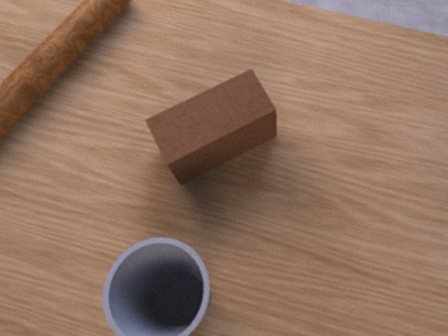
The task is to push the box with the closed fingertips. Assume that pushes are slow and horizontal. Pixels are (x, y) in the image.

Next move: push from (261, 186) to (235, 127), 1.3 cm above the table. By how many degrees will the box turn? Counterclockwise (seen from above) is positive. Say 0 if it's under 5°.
22
